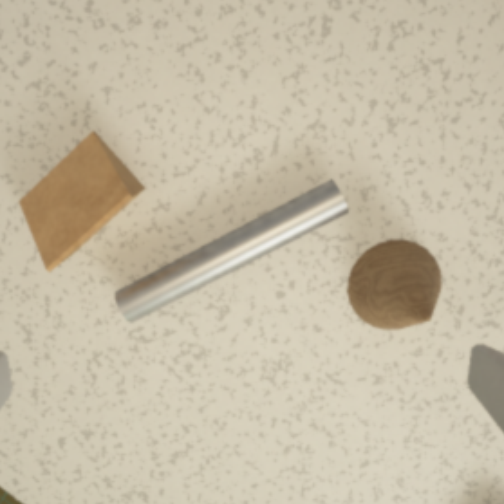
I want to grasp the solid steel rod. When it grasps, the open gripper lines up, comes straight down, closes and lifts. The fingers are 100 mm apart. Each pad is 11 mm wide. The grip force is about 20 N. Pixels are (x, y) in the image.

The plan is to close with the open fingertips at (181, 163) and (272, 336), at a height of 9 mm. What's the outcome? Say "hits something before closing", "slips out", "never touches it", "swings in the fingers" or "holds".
holds
